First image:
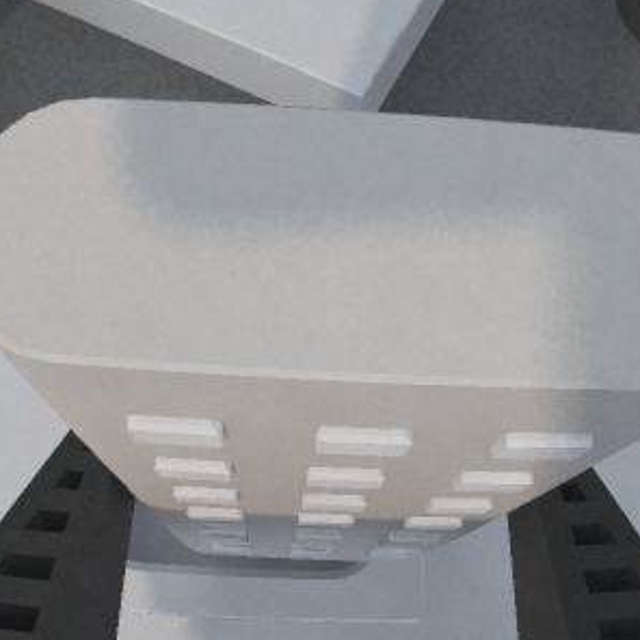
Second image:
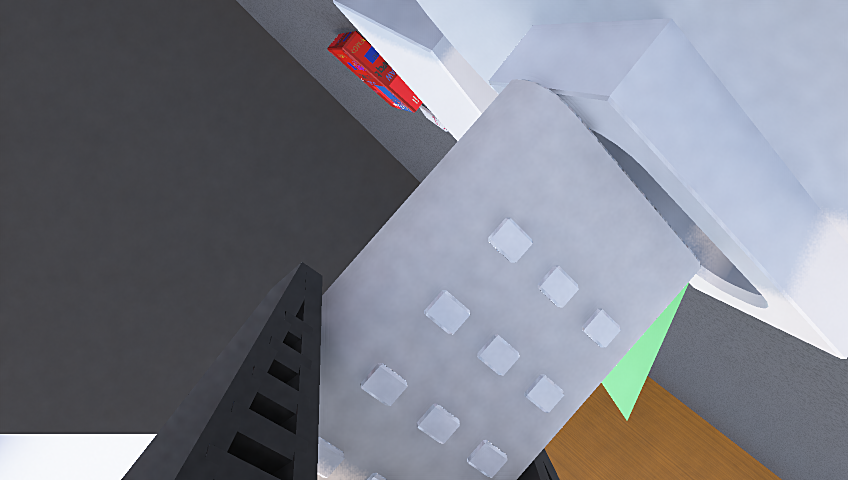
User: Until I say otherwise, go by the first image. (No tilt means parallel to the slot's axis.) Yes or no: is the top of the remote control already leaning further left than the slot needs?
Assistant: no
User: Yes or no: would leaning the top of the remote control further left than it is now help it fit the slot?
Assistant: yes
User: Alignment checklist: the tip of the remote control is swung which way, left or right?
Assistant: left
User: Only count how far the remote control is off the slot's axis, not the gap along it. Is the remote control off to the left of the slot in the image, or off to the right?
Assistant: It's off to the right.
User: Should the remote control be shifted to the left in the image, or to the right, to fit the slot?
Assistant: It should be shifted to the left.
